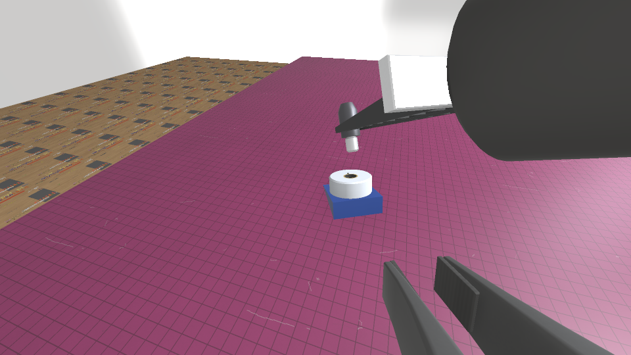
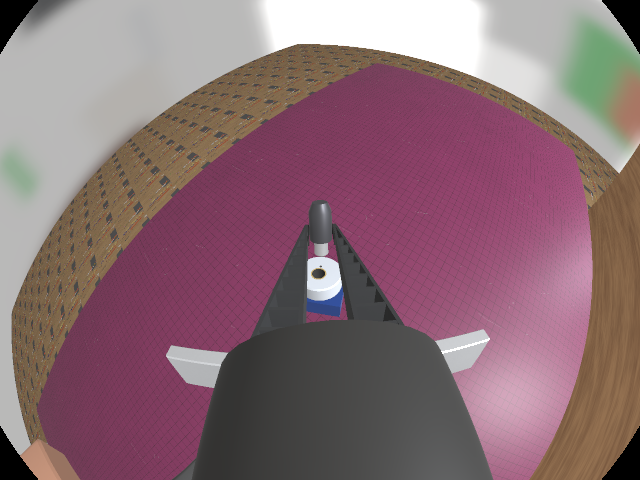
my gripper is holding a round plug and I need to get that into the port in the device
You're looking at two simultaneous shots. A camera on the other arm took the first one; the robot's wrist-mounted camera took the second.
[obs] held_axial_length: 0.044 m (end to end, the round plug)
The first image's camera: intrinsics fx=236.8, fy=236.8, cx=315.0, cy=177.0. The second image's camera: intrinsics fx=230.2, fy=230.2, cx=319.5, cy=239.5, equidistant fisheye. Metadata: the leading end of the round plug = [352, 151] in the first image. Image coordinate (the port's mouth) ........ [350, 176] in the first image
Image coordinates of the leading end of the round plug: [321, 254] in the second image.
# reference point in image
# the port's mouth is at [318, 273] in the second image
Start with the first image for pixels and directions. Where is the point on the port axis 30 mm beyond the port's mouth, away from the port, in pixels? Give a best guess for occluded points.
[350, 144]
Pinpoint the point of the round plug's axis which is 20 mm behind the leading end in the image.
[350, 130]
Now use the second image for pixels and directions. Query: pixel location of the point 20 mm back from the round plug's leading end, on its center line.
[320, 232]
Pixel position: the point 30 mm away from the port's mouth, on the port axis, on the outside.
[316, 248]
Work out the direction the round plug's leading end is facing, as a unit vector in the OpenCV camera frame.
[0.03, 0.90, 0.44]
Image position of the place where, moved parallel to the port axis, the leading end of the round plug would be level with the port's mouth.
[322, 272]
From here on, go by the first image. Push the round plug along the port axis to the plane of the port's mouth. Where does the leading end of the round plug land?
[353, 175]
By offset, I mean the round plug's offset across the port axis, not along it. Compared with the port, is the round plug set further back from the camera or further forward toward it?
Further back
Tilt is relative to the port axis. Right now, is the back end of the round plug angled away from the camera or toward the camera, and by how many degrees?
Away from the camera, 13 degrees
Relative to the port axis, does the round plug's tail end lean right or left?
Left
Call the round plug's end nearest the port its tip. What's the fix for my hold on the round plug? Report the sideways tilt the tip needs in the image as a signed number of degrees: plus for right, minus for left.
-7°
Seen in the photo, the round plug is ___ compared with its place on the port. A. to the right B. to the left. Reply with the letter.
A
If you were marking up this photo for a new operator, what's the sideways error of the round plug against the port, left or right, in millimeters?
Right, 2.5 mm
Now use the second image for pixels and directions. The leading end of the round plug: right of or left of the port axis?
Right
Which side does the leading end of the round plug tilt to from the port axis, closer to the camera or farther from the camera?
Closer
